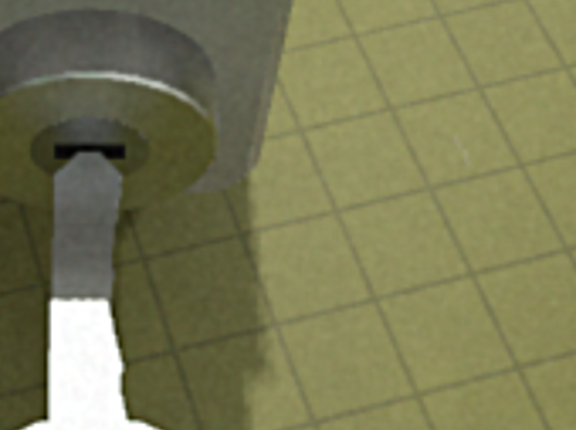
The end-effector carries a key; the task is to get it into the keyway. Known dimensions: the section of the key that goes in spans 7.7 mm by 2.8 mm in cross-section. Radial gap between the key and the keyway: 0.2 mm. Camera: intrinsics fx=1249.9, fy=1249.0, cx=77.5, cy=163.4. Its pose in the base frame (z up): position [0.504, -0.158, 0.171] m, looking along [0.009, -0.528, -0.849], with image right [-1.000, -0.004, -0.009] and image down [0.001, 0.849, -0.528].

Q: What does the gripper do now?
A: It's lined up and straight, so push it straight in.

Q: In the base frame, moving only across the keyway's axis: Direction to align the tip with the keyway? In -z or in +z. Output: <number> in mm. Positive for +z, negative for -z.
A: -0.1

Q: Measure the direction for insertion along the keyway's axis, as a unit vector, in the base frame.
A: [0.00, -1.00, 0.00]

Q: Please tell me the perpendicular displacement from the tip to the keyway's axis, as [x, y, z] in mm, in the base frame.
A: [-0.1, 0.0, -0.1]

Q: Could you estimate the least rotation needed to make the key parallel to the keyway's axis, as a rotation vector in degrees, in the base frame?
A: [0, 0, 0]
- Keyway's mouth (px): (89, 151)
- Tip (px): (89, 159)
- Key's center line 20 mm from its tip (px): (89, 321)
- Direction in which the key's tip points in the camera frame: [0.00, -0.85, 0.53]
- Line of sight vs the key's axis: 58°
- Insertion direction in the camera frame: [0.00, -0.85, 0.53]
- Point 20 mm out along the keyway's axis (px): (90, 312)
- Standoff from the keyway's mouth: 1.1 mm
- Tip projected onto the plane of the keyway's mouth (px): (89, 150)
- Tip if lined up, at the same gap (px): (90, 159)
